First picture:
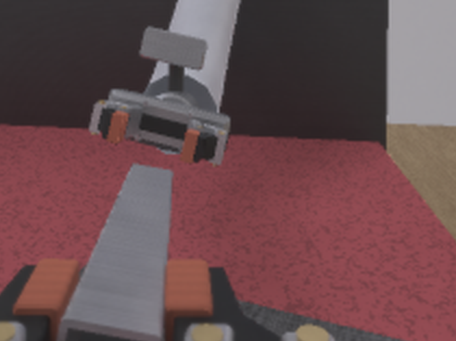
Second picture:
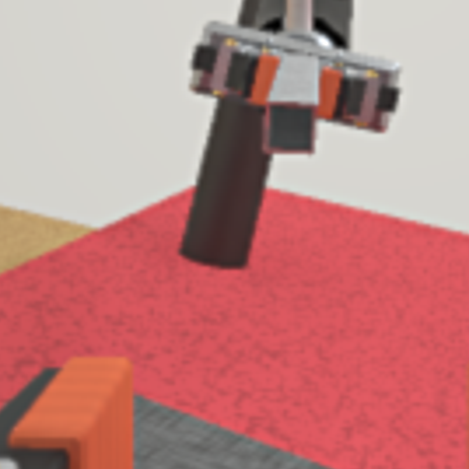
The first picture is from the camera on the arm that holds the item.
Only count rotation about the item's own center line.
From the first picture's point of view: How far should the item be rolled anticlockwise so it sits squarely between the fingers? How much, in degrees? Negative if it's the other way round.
10
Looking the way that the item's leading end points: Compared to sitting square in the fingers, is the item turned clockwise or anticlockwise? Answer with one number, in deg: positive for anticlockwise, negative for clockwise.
-10
